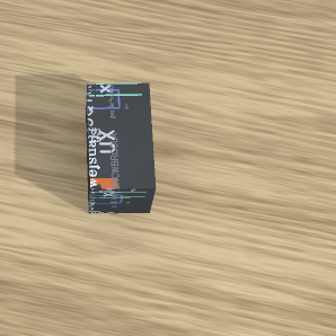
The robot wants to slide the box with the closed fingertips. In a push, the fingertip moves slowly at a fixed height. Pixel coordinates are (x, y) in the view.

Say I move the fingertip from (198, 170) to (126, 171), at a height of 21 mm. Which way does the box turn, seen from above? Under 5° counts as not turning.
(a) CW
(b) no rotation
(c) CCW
a
